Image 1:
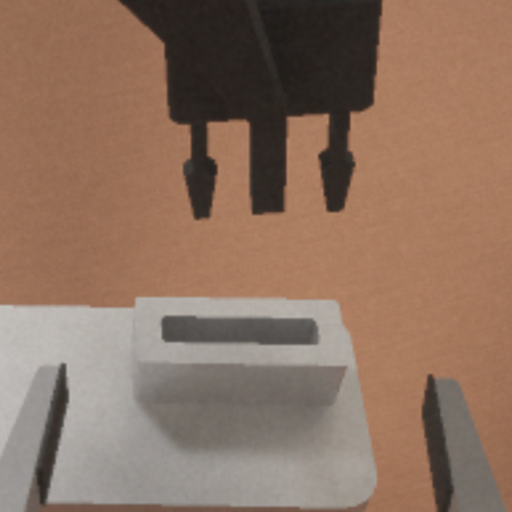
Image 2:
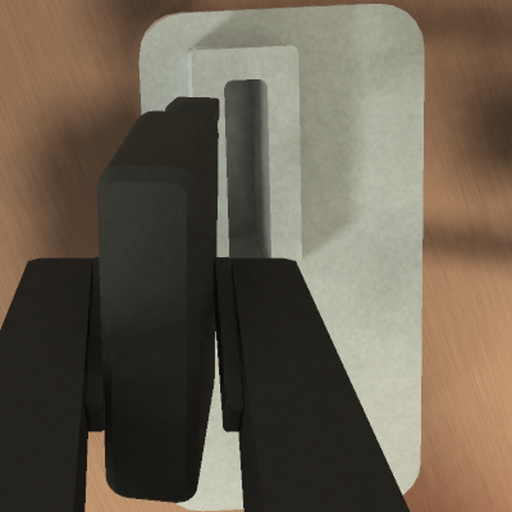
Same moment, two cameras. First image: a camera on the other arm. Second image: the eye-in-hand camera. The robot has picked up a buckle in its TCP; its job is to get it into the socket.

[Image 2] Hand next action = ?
Swing the buckle's back end 9 degrees right and 8 degrees up in the image, pivoting on its leading end. Twist it 3 degrees counterclockwise, as seen from its back end. Move the buckle 9.3 mm right and 1.9 mm down in the image. Then guide it straight in.

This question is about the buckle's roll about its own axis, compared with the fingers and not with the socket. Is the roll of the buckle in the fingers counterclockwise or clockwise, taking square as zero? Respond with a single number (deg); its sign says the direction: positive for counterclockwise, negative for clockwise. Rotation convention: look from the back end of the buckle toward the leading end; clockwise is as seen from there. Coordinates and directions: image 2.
1

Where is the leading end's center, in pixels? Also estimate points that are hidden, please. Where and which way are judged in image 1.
(267, 206)

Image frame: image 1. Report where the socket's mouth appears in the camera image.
(239, 330)

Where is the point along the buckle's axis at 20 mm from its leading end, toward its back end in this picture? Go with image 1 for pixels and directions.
(268, 103)

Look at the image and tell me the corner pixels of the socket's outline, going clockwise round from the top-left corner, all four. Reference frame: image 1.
(160, 315), (316, 318), (320, 345), (161, 342)

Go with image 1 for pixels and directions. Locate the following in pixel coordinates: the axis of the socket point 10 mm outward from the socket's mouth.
(247, 294)

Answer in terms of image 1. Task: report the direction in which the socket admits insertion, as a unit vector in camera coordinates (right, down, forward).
[0.00, 0.60, 0.80]

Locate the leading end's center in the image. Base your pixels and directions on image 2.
(196, 195)

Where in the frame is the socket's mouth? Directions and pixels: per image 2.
(248, 176)

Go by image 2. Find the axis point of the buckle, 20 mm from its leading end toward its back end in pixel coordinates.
(176, 260)

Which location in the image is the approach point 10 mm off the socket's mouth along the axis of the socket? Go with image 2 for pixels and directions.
(256, 189)

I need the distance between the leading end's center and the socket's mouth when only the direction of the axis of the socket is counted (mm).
22.9

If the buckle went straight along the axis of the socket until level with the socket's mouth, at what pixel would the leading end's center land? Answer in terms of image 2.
(187, 163)

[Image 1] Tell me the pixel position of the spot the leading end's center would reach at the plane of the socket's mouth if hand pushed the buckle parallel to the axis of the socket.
(247, 293)

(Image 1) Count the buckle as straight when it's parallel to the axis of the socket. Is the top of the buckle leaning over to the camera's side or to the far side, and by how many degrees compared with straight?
To the far side, 8 degrees.

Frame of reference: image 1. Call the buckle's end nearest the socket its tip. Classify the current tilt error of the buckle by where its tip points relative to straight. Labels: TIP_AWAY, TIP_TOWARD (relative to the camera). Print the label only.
TIP_TOWARD
